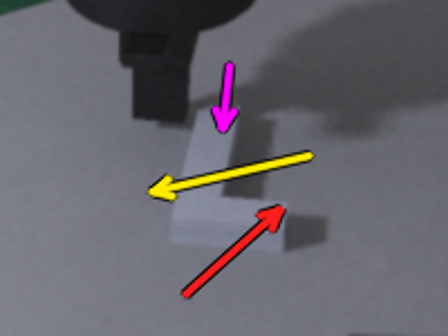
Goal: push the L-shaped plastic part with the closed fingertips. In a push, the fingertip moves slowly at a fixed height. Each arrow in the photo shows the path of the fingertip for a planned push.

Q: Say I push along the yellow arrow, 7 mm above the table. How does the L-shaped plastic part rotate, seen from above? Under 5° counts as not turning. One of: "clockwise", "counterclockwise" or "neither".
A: counterclockwise
